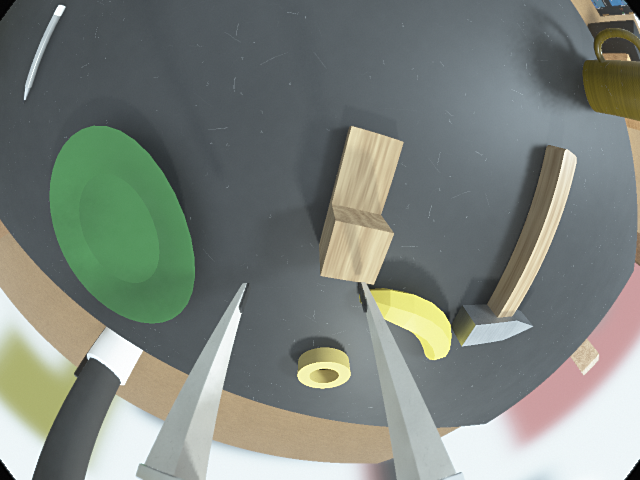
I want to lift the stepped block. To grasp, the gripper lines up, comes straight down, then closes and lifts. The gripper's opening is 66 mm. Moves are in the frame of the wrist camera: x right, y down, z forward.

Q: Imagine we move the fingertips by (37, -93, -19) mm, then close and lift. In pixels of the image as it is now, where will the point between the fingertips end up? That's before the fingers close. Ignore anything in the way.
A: (367, 125)

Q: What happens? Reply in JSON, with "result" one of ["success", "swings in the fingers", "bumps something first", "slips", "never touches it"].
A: {"result": "never touches it"}

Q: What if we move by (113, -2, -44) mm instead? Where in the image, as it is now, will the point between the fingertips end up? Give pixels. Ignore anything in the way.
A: (511, 287)

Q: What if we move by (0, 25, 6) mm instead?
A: (304, 320)

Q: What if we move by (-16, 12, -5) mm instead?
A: (276, 307)

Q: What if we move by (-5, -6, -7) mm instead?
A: (294, 278)

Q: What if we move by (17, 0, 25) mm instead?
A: (329, 279)

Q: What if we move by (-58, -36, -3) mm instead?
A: (211, 226)
